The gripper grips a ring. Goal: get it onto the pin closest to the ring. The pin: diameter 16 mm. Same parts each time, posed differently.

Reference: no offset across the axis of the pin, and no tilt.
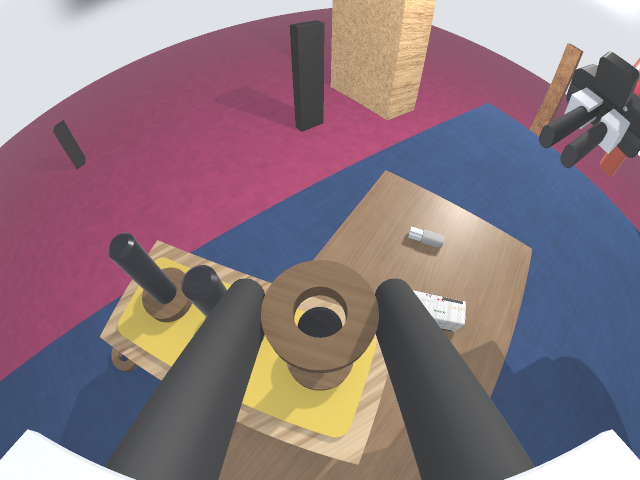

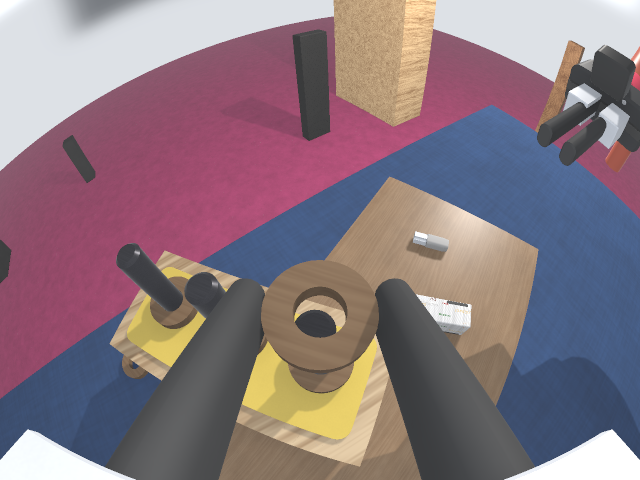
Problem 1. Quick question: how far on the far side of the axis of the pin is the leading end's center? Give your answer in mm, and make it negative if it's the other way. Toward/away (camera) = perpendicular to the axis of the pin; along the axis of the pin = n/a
-1.3
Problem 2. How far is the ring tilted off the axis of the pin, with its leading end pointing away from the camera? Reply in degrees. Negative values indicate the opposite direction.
2
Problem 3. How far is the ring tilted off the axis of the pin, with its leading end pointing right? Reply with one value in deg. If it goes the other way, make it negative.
-2
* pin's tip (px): (314, 327)
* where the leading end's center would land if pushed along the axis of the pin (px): (321, 330)

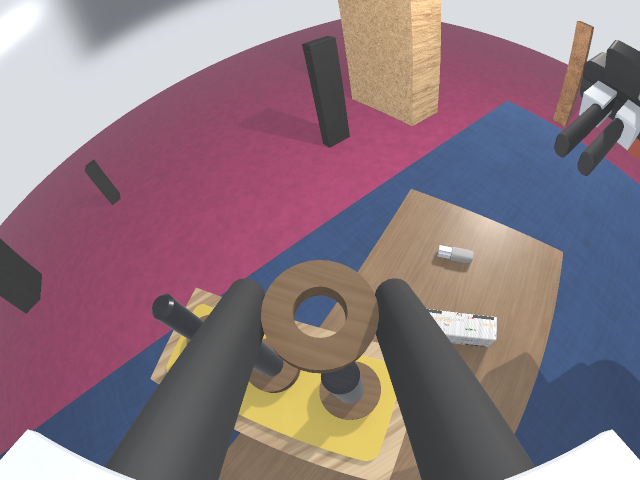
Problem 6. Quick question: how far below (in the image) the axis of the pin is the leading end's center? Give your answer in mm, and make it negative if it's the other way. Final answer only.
-13.2
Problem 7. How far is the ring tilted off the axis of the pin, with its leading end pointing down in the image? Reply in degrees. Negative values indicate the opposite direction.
-2
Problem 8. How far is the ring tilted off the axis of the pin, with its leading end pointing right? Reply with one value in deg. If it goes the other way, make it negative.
-10
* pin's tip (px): (339, 374)
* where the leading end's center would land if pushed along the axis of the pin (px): (332, 344)

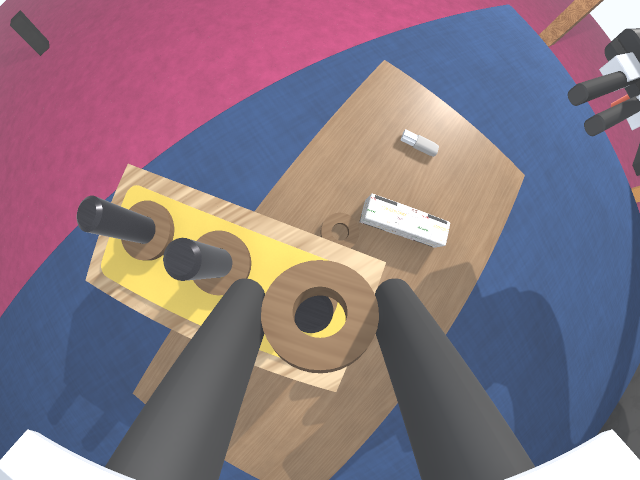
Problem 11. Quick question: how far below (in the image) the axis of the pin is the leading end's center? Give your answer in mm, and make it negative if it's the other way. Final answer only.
0.9
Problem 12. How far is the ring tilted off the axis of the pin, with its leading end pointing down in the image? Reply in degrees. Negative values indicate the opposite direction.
28
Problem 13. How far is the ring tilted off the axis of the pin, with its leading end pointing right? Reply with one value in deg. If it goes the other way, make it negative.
4
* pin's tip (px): (311, 312)
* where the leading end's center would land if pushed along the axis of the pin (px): (317, 314)

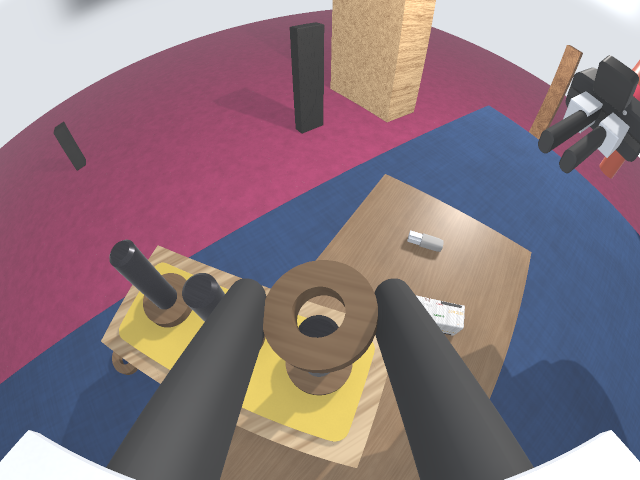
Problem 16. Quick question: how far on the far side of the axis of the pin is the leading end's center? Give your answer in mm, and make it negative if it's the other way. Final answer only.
2.1
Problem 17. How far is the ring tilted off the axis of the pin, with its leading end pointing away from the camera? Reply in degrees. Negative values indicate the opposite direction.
0
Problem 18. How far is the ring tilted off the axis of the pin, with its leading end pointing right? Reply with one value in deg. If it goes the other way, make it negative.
10
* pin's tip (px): (318, 334)
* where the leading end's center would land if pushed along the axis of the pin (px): (321, 328)

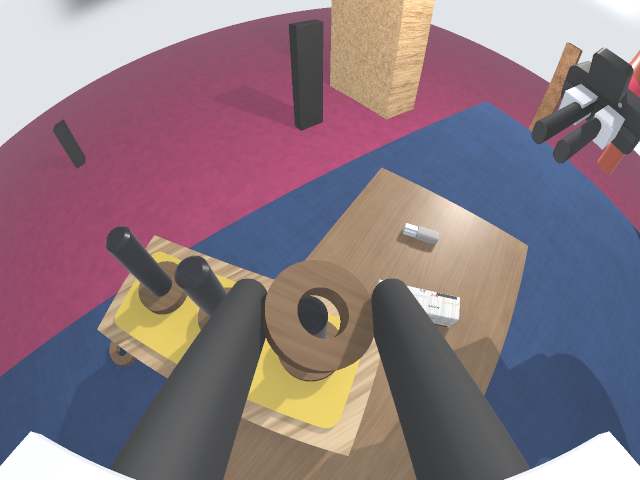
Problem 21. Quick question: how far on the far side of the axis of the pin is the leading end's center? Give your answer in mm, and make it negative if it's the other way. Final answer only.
-5.3
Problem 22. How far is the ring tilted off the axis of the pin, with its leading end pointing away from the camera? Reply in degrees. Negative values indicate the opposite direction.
3
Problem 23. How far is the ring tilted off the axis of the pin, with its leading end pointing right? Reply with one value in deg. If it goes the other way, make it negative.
-18
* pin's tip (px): (305, 313)
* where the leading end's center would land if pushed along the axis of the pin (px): (316, 326)

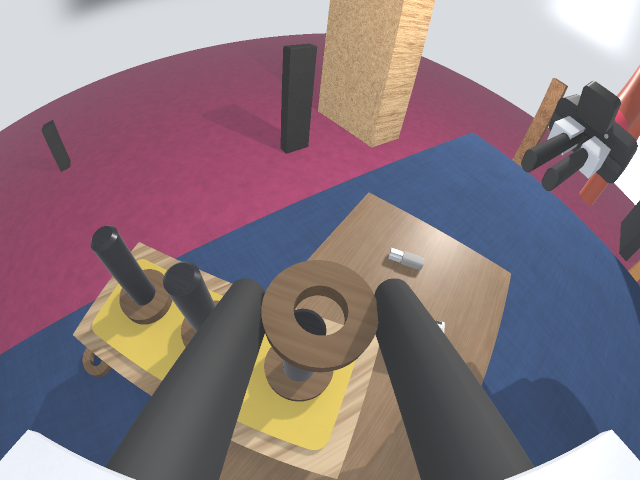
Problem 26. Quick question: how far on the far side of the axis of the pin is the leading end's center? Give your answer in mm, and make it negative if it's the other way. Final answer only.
1.3
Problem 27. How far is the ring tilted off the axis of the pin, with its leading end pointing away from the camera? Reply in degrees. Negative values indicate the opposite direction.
2
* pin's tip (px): (303, 327)
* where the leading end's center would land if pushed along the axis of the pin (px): (317, 326)

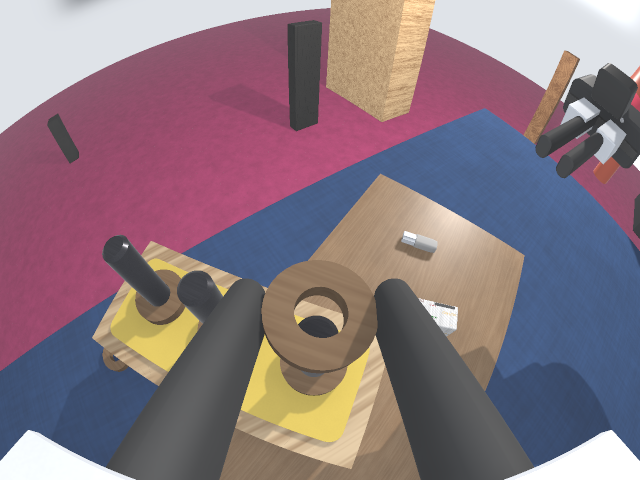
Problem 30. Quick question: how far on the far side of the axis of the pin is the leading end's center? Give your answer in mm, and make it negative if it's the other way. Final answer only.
2.8
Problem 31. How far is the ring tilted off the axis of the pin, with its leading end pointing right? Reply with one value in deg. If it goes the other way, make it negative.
-6
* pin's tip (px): (316, 334)
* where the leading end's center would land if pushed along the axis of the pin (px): (317, 327)
